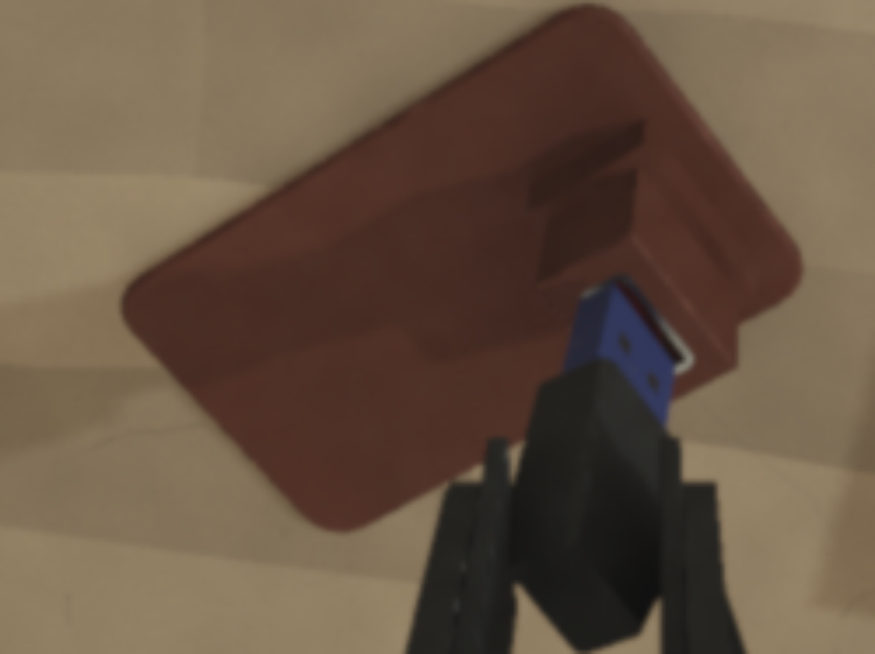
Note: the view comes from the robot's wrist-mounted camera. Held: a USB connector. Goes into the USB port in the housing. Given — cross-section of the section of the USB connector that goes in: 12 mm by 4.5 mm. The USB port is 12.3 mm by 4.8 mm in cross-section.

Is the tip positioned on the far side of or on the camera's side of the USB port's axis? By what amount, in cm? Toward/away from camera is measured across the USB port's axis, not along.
0.12 cm to the camera's side

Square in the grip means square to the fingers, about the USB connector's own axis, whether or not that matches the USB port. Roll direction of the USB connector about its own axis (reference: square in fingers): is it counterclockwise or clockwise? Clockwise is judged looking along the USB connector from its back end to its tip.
counterclockwise

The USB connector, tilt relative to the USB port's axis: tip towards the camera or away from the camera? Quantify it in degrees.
3.0° towards

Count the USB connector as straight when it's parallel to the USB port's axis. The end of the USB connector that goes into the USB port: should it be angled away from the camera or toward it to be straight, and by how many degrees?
Away from the camera, 3.0°

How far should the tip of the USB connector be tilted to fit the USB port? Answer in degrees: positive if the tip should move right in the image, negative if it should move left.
-3.9°

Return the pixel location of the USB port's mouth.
[637, 329]

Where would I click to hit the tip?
[627, 332]

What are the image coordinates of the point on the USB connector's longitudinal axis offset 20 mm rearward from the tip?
[598, 484]

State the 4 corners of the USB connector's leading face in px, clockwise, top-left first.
[578, 298], [614, 282], [676, 365], [641, 381]

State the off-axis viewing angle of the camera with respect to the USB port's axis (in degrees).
37.9

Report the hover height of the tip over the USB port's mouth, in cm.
0.20

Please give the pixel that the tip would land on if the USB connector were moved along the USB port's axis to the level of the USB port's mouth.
[629, 319]
